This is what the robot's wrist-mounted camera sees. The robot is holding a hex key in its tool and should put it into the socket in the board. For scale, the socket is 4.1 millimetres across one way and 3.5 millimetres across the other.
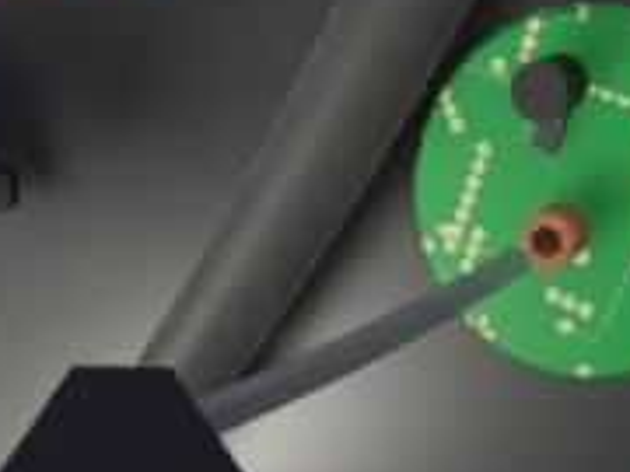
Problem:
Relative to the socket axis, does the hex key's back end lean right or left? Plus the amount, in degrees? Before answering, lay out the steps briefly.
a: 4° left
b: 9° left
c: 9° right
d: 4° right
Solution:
Tip at [518, 260]
30 mm back along its center line: [305, 374]
If it were straight, that would be at [350, 366]
The difference has a component of 49.0 px left
At about 10.56 px/mm, that's 49.0 / 10.56 = 4.6 mm
Its back end leans asin(4.6 / 30) = 9° that way, so its tip points right
=> b
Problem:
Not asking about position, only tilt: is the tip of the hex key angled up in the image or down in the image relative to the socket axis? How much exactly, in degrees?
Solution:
up, 4°
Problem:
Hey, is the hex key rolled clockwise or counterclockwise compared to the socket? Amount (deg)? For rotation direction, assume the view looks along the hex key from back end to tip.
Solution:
Hard to tell from this view: probably between 3° clockwise and 26° counterclockwise. A closer look or another angle would help.
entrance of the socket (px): [545, 242]
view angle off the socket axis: 28°
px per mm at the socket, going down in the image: 8.6
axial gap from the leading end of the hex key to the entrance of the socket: 6.9 mm
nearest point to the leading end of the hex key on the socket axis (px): [519, 261]
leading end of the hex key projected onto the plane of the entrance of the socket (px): [544, 241]
